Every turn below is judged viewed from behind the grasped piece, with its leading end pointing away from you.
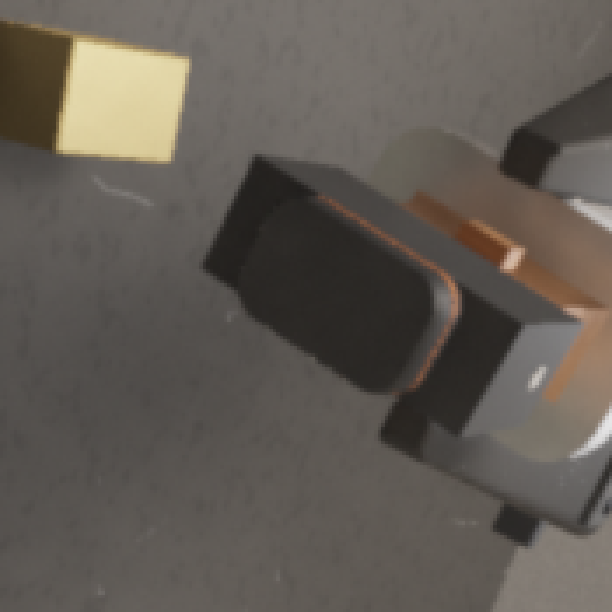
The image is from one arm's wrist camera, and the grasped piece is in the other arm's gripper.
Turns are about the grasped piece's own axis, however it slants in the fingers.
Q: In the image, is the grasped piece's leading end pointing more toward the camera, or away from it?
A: toward
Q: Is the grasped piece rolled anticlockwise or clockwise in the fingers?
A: anticlockwise
